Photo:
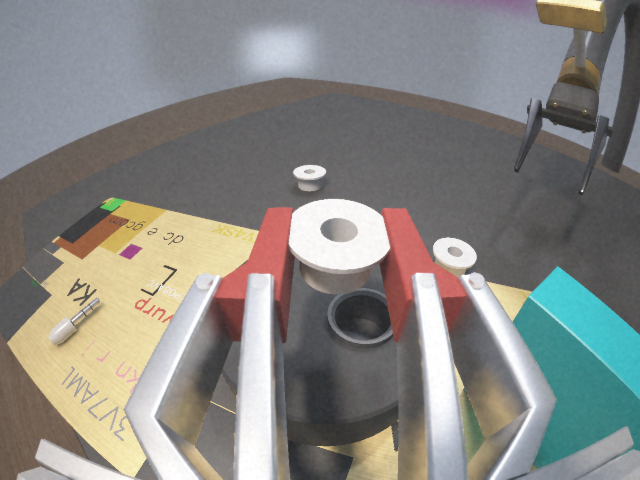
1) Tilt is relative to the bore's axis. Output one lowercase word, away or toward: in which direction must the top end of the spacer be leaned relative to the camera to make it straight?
away
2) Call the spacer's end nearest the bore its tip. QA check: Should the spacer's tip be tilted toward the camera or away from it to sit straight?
The tip should be tilted 4.2° toward the camera.
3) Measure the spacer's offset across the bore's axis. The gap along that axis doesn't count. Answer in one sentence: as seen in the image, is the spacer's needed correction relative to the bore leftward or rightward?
Its needed correction is rightward.
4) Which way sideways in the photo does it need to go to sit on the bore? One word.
right
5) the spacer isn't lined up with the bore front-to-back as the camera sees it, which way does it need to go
back, away from the camera
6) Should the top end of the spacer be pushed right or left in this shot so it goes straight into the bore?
Left.
